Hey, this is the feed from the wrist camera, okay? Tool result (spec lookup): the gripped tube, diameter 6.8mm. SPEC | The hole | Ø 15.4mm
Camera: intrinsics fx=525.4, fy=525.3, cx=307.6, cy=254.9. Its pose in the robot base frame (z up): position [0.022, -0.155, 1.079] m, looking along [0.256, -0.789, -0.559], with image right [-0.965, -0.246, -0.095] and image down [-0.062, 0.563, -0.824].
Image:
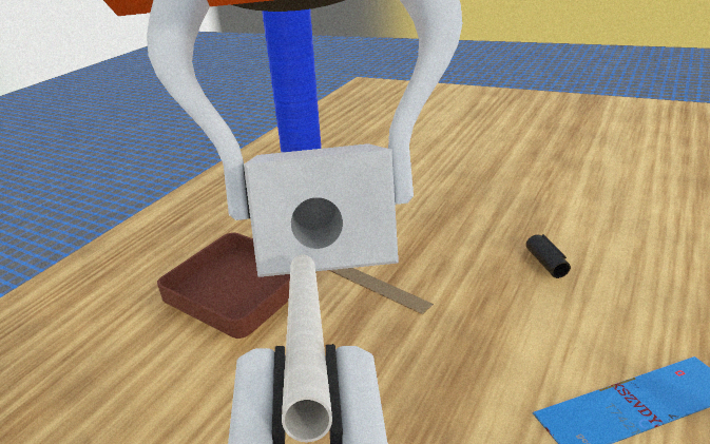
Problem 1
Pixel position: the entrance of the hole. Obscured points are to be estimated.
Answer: (316, 223)
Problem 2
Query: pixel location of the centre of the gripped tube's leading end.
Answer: (302, 266)
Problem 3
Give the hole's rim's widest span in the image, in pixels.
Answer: 52 px
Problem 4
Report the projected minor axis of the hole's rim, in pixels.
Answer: 51 px
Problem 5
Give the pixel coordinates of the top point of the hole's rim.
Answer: (317, 197)
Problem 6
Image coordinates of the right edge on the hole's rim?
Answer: (342, 223)
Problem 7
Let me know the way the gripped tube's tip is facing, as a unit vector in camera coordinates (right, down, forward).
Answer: [-0.02, -0.24, 0.97]
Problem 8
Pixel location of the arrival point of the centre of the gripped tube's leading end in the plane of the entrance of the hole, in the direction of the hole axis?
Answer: (302, 257)
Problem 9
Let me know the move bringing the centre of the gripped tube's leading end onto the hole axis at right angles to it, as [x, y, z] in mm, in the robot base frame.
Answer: [-4.1, -4.9, 9.3]
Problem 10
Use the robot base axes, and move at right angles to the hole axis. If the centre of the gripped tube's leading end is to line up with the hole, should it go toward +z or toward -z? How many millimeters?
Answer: +z, 9.3 mm
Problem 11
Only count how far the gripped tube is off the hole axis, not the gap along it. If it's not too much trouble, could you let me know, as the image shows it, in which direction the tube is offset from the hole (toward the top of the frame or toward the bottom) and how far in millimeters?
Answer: Toward the bottom of the frame, 10.5 mm
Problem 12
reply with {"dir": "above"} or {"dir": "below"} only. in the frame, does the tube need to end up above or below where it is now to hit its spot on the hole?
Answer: {"dir": "above"}
